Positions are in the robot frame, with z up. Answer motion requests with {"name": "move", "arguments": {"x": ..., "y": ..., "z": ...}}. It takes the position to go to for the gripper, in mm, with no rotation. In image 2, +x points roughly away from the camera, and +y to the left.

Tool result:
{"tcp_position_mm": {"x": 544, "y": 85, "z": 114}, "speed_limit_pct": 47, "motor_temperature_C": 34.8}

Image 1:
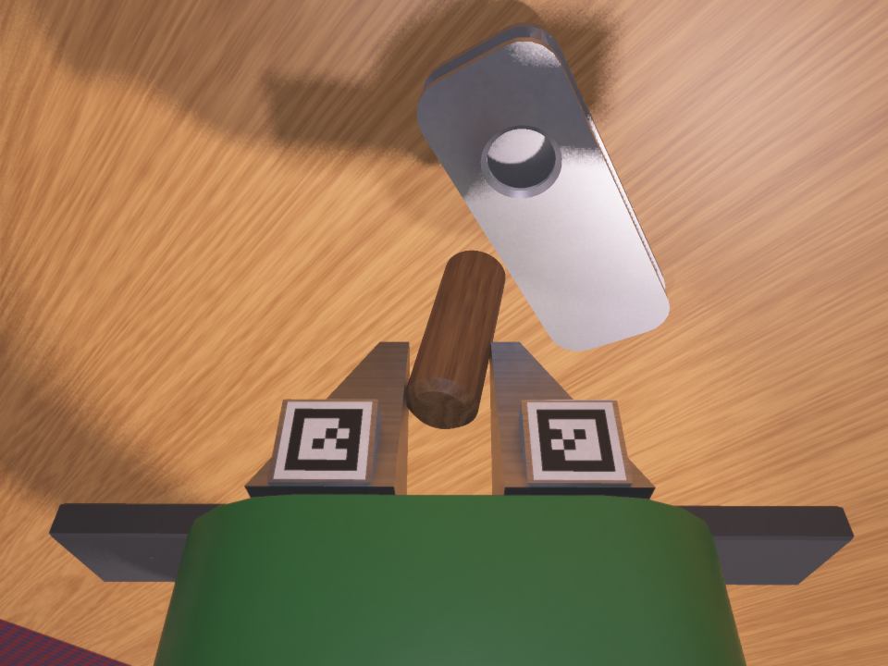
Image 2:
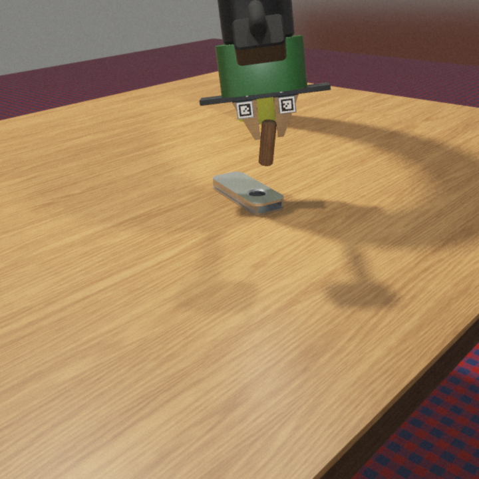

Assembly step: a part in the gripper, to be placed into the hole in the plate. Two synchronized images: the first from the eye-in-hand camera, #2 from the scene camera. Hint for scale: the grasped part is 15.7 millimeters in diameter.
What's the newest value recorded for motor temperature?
34.8 C
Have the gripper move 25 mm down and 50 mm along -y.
{"name": "move", "arguments": {"x": 544, "y": 35, "z": 89}}
